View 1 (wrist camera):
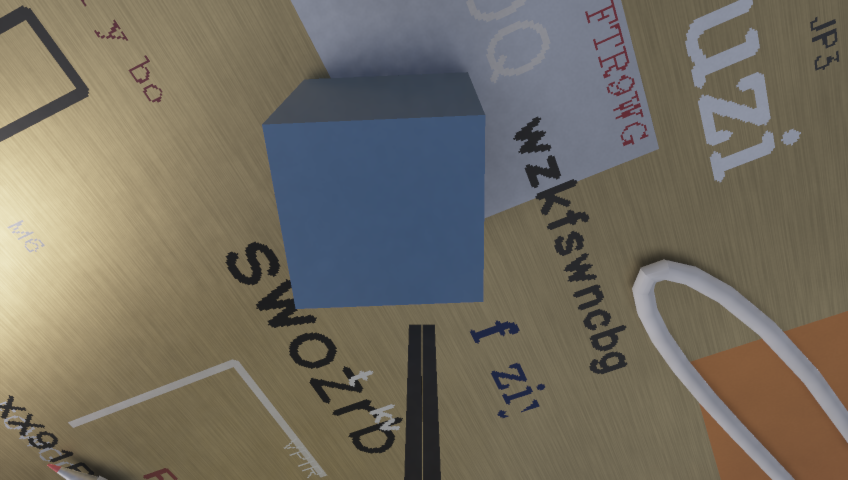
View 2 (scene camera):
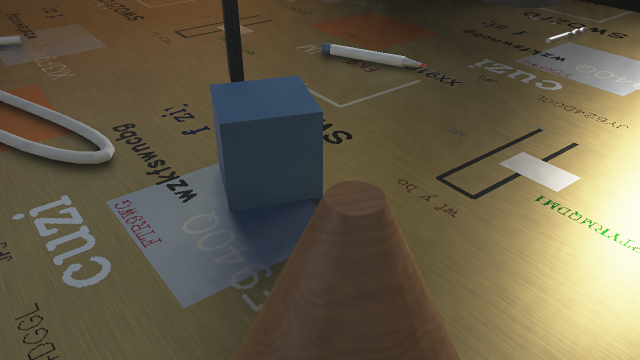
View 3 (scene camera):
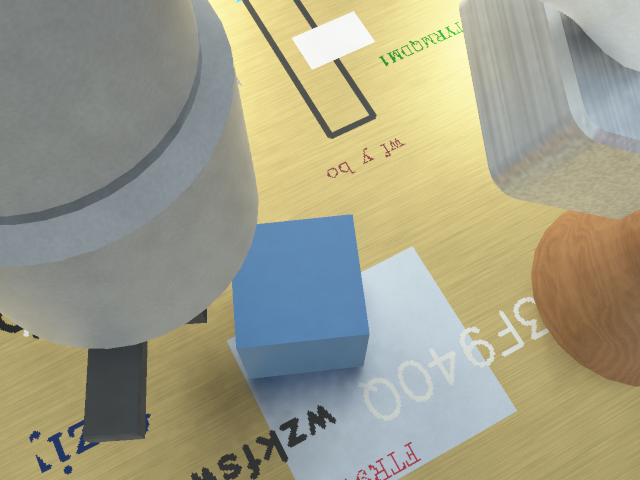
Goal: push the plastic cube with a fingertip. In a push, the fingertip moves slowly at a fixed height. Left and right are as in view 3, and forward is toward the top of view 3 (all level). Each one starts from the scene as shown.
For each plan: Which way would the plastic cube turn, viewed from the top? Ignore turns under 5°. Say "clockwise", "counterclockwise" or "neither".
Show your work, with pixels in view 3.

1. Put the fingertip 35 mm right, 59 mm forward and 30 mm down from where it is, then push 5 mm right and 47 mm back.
Center of mass: [298, 299]
Path: [288, 201] to [299, 309]
The line of the push goes through the center of mass.
That leaves almost no lever to turn it.
Answer: neither

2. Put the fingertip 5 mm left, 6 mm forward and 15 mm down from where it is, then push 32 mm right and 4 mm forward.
Center of mass: [298, 299]
Path: [174, 312] to [262, 303]
The line of the push goes through the center of mass.
That leaves almost no lever to turn it.
Answer: neither

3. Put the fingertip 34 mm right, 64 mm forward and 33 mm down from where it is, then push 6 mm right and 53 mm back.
Center of mass: [298, 299]
Path: [287, 194] to [299, 314]
The line of the push goes through the center of mass.
That leaves almost no lever to turn it.
Answer: neither

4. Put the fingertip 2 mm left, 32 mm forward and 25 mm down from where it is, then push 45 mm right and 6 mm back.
Center of mass: [298, 299]
Path: [192, 257] to [305, 270]
Looking along the push, its line passes 15 mm left of the center of mass.
Pushing on the left turns it clockwise.
Answer: clockwise

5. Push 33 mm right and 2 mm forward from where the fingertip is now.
Center of mass: [298, 299]
Path: [180, 316] to [274, 309]
Looking along the push, its line passes 9 mm right of the center of mass.
Pushing on the right turns it counterclockwise.
Answer: counterclockwise

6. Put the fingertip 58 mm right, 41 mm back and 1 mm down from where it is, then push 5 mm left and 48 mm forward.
Center of mass: [298, 299]
Path: [350, 435] to [333, 296]
Looking along the push, its line passes 12 mm right of the center of mass.
Pushing on the right turns it counterclockwise.
Answer: counterclockwise

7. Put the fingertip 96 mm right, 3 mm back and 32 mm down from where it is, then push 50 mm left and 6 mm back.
Center of mass: [298, 299]
Path: [442, 348] to [312, 362]
Looking along the push, its line passes 20 mm left of the center of mass.
Pushing on the left turns it clockwise.
Answer: clockwise

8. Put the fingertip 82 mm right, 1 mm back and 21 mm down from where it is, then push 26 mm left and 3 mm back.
Center of mass: [298, 299]
Path: [409, 336] to [340, 343]
Looking along the push, its line passes 17 mm left of the center of mass.
Pushing on the left turns it clockwise.
Answer: clockwise
